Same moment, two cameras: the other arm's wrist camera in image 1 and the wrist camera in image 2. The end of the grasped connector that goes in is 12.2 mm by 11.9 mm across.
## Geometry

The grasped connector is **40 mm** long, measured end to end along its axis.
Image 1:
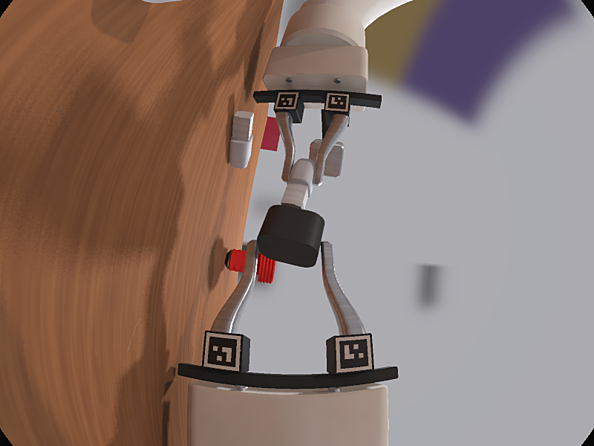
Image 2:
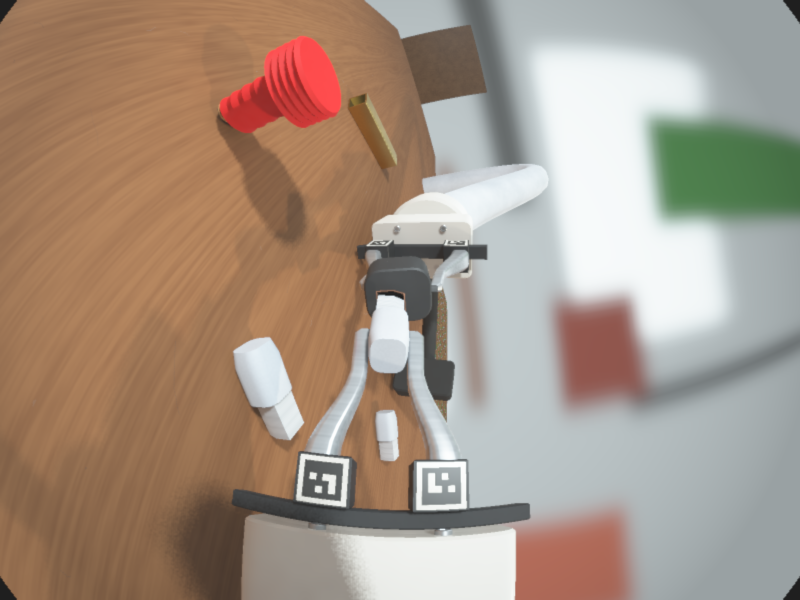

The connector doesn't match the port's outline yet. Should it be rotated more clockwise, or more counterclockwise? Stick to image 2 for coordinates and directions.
It should be rotated more counterclockwise.

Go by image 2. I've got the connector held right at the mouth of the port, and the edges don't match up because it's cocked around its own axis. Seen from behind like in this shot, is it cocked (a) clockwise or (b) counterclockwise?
a
